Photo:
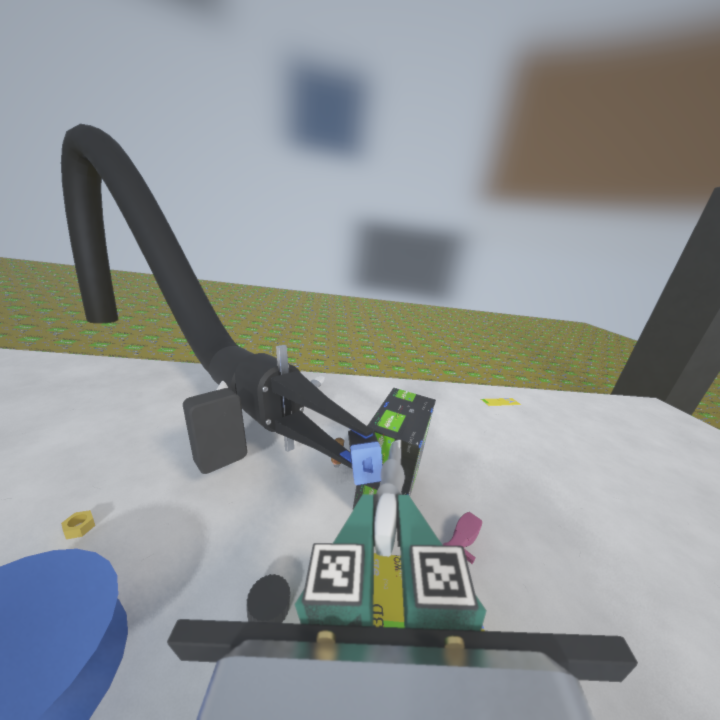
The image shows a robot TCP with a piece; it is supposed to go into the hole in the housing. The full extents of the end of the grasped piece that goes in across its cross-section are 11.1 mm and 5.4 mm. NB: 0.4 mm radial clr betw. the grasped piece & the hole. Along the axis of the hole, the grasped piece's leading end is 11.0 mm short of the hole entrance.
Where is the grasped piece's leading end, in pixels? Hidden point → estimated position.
[396, 447]

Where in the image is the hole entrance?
[367, 465]

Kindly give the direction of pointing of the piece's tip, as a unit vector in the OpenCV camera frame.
[0.18, -0.19, 0.97]

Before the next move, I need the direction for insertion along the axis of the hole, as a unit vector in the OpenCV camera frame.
[-0.12, -0.19, 0.97]

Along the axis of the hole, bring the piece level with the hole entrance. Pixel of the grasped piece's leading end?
[392, 439]

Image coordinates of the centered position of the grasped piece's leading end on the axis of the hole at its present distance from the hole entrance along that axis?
[370, 475]

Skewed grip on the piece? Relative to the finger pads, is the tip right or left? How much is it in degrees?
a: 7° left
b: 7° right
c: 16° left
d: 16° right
b

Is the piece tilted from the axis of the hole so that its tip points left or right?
Right

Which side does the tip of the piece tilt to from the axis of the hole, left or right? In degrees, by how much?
16° right

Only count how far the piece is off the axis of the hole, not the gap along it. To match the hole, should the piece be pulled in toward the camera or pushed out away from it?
Pushed out

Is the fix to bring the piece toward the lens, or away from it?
Away from the lens, 11 mm.

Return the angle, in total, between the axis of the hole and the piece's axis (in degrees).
17
